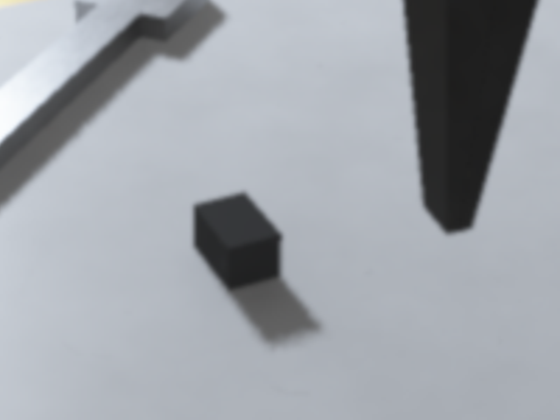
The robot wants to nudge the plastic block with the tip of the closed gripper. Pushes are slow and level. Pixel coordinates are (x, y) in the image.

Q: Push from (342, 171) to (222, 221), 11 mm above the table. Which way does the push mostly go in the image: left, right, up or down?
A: left

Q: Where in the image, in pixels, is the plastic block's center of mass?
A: (236, 240)

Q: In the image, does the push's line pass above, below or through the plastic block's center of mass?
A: Above it

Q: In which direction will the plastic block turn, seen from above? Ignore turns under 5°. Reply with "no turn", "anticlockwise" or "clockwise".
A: anticlockwise
